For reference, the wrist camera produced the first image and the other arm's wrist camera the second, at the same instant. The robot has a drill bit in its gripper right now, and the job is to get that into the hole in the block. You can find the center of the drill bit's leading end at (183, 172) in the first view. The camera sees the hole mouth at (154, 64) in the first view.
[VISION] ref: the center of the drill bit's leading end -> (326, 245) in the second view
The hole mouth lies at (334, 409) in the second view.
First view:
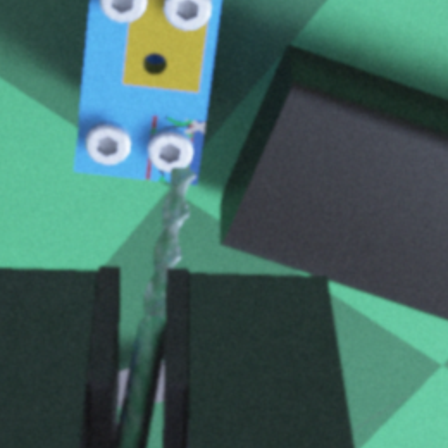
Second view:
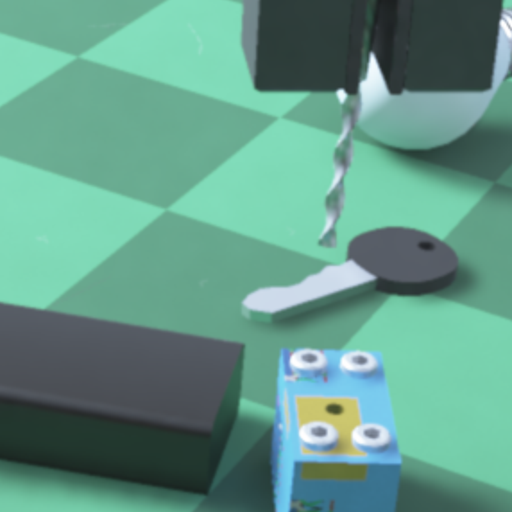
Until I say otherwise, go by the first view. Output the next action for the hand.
Tilt the drill bit's back end 4.3 degrees right and 4.1 degrees towards the camera, pivoting on its leading end. Shift the drill bit 4.6 mm left and 1.8 mm away from the camera. Then push it straight in.

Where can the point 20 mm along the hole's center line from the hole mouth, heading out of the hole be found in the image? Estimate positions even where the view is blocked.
(147, 134)

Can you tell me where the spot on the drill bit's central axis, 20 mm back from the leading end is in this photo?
(162, 279)

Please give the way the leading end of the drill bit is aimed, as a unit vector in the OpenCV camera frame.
[0.12, -0.44, 0.89]

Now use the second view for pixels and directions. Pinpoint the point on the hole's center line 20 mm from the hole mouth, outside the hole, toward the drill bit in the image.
(347, 305)

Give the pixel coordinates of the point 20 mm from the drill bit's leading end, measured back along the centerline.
(348, 125)

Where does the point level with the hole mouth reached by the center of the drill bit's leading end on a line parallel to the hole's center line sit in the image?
(308, 415)

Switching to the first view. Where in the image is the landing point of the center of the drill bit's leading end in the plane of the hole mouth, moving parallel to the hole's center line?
(189, 54)

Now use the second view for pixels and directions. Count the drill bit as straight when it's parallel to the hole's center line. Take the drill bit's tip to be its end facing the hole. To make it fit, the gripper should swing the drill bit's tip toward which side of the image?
Right

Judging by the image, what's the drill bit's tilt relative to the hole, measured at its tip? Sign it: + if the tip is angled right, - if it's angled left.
-3.5°
